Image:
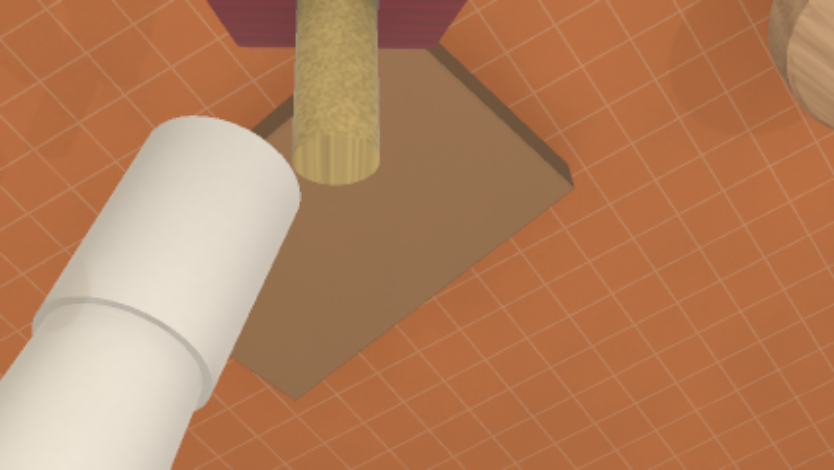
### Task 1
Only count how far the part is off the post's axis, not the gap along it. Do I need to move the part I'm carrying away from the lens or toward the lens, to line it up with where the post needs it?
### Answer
I need to move it away from the lens.

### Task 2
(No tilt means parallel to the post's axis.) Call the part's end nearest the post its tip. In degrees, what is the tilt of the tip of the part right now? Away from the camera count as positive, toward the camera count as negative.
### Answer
+9°

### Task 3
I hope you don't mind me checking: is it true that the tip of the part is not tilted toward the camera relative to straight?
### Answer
Yes

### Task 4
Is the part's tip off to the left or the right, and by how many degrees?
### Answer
The right, 18°

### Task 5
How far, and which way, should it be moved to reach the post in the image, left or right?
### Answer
9.2 mm right
